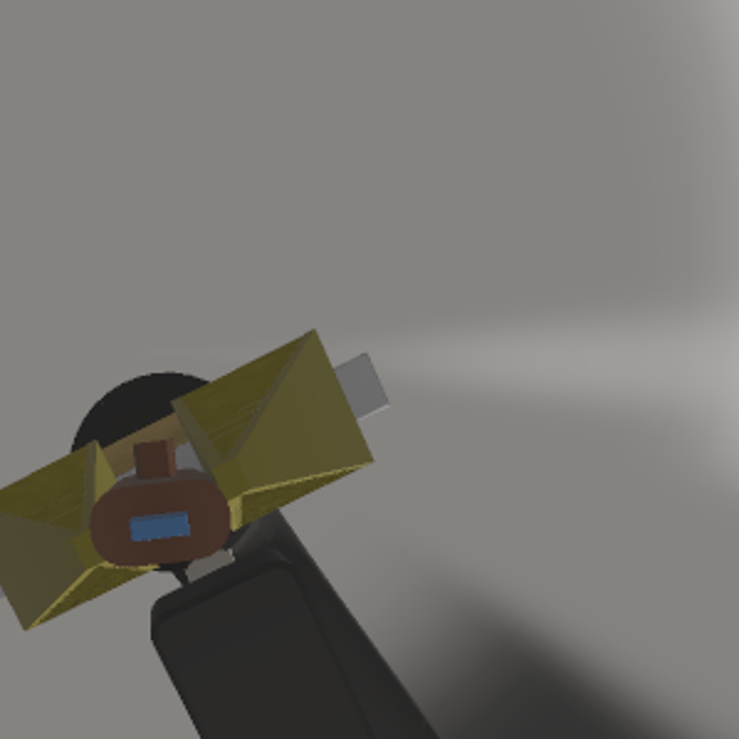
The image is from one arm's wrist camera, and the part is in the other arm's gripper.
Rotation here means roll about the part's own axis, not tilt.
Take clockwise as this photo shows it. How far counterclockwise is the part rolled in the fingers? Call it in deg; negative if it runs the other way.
-19
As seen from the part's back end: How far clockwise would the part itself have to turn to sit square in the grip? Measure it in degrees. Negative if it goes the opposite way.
+19
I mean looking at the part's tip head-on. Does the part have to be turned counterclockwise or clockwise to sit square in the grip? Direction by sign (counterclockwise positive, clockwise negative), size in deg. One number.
+19
